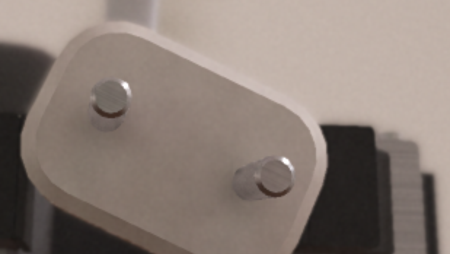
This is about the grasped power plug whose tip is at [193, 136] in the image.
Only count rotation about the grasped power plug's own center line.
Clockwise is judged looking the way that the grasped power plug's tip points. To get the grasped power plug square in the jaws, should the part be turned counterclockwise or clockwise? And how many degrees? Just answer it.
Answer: 23.6° clockwise

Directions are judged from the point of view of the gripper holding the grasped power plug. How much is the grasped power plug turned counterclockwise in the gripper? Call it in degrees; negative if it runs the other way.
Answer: 23.6

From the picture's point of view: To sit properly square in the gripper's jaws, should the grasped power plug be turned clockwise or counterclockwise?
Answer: Counterclockwise
